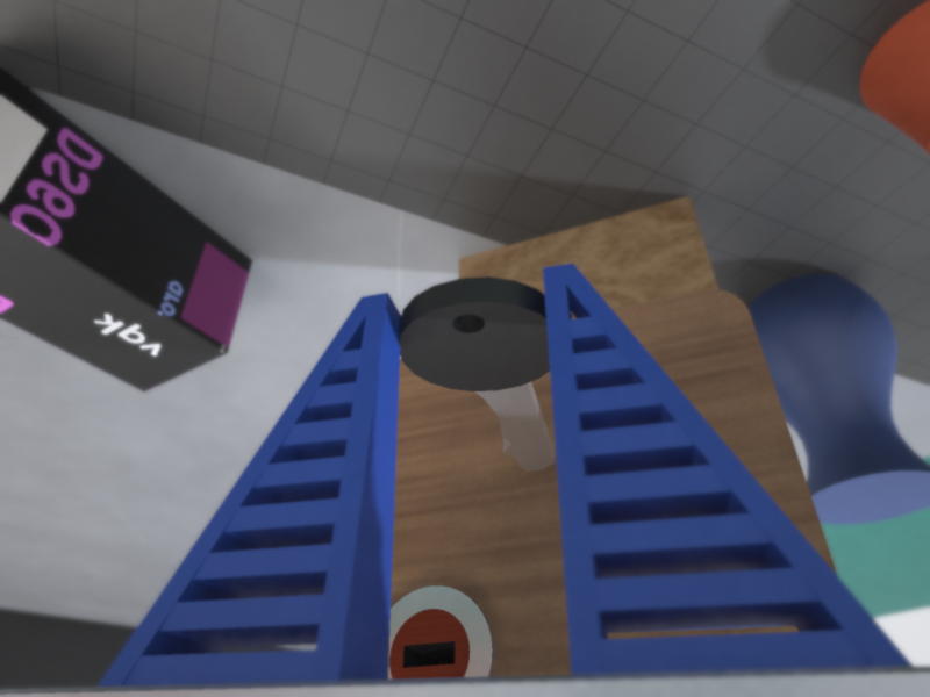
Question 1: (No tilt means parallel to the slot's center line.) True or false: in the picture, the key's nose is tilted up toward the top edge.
True
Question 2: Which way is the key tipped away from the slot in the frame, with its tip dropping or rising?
rising
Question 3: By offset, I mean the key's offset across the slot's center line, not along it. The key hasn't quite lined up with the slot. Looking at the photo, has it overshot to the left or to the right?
It has overshot to the right.
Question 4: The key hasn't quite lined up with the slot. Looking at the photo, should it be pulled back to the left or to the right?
It should be pulled back to the left.
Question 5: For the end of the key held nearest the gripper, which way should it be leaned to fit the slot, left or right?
left
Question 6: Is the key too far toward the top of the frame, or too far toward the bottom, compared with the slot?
Too far toward the top
